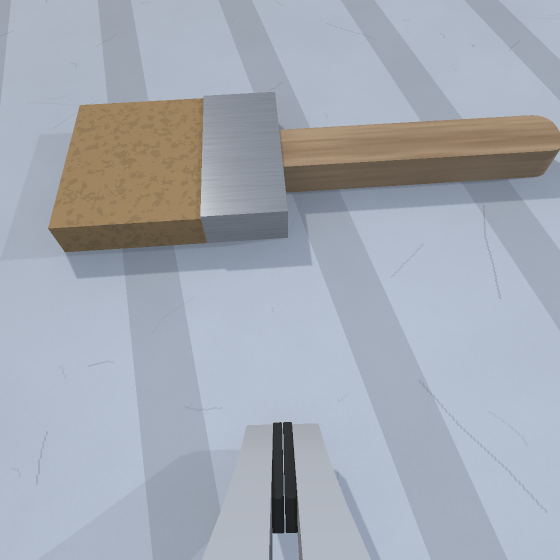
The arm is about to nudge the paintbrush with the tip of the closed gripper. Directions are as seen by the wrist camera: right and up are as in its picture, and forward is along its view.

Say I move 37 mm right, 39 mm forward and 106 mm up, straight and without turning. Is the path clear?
Yes

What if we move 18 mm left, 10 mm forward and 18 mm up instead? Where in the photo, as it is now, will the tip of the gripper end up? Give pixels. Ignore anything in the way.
(211, 352)
